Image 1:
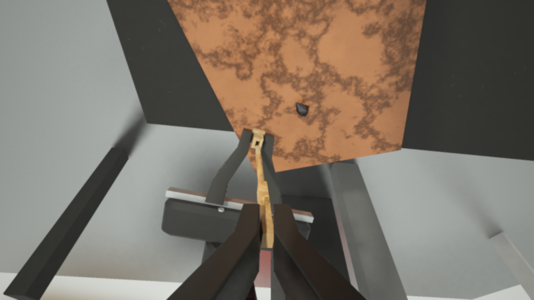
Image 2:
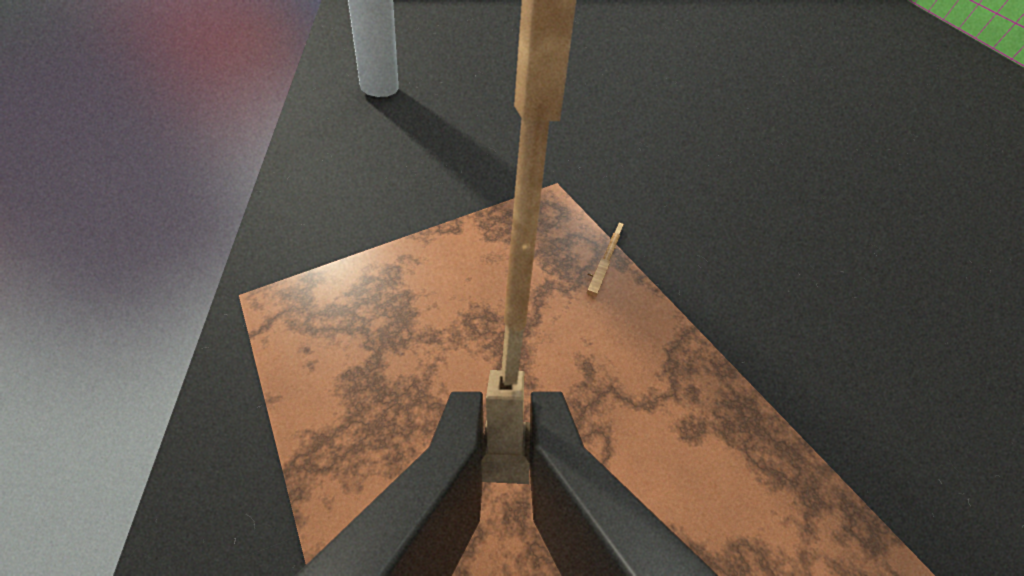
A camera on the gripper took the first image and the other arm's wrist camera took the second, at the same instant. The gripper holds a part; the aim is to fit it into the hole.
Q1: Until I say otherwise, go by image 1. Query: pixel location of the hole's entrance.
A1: x=257, y=143

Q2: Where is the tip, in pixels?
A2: x=257, y=147

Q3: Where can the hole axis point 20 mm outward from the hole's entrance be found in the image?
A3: x=257, y=152

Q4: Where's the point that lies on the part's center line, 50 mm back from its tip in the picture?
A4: x=261, y=187

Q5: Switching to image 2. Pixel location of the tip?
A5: x=509, y=377

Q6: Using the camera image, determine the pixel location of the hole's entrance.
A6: x=505, y=382

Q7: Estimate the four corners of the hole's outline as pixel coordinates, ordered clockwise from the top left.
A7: x=499, y=376, x=513, y=376, x=512, y=390, x=498, y=389

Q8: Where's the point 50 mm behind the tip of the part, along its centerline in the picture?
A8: x=536, y=108

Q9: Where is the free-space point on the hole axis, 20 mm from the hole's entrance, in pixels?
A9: x=504, y=297

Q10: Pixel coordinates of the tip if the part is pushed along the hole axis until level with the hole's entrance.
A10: x=509, y=389

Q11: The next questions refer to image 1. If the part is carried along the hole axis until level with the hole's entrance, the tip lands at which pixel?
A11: x=257, y=146

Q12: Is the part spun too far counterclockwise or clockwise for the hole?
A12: Counterclockwise

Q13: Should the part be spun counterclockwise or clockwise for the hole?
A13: Clockwise

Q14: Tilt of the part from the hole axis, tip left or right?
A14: left

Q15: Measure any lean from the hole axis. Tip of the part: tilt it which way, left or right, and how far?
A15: 3° to the right

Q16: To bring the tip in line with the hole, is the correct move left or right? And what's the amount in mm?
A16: left, 0.2 mm

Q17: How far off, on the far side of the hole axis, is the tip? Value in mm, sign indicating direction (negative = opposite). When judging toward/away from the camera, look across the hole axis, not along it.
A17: 2.2

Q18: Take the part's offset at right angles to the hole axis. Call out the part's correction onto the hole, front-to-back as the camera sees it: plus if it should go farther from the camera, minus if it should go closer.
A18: -2.2 mm

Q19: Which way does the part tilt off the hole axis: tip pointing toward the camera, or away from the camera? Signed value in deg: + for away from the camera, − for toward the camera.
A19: -8

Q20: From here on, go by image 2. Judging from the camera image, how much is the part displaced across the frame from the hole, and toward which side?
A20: 0.7 mm toward the right

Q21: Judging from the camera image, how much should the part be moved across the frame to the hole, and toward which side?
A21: 0.7 mm toward the left
